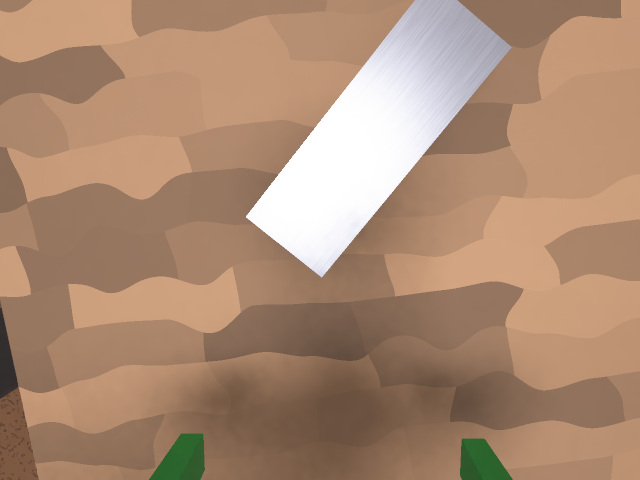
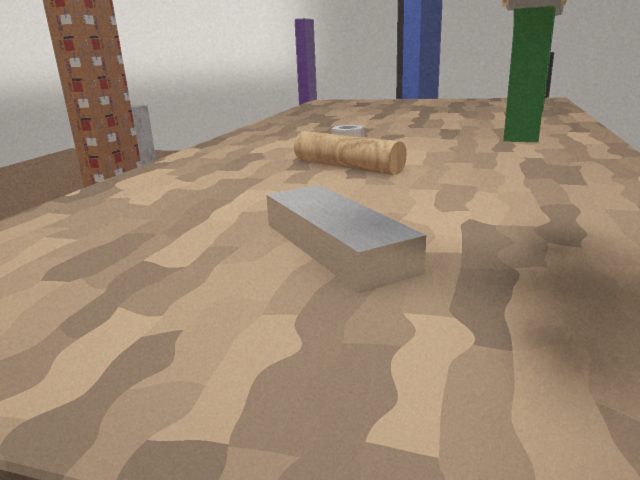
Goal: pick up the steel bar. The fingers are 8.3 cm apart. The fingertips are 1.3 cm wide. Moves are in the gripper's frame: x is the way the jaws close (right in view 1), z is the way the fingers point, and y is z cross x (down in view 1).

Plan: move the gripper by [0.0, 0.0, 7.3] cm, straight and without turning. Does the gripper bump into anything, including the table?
No.

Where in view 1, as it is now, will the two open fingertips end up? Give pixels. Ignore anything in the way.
[248, 360] and [415, 362]

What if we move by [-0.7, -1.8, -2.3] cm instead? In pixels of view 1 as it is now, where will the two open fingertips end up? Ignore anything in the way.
[150, 444] and [462, 450]

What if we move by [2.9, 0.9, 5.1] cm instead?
[302, 400] and [489, 403]

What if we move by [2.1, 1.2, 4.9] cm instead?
[286, 409] and [474, 412]

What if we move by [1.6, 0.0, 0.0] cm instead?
[251, 453] and [509, 458]

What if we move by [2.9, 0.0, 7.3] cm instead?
[305, 361] and [474, 363]

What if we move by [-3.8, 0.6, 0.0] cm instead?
[92, 467] and [343, 473]
